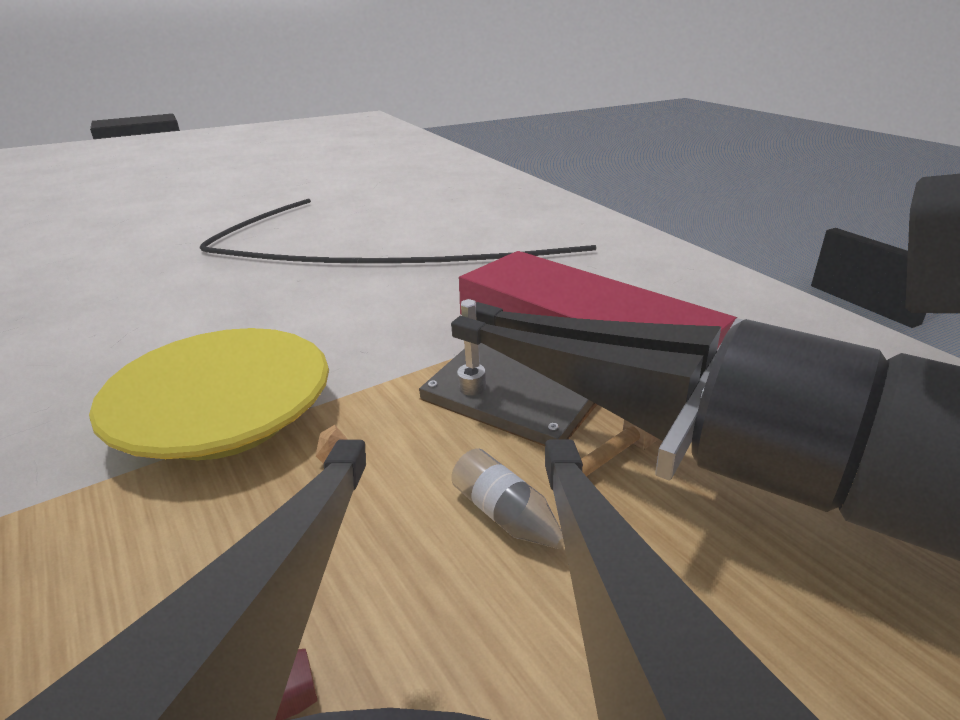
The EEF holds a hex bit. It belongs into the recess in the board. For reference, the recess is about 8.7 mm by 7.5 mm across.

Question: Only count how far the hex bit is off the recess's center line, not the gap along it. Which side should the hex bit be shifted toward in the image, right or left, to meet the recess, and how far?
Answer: Left, 1.3 mm

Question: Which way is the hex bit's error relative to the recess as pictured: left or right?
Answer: Right

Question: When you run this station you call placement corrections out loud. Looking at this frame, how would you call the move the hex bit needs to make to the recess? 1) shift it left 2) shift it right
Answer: 1
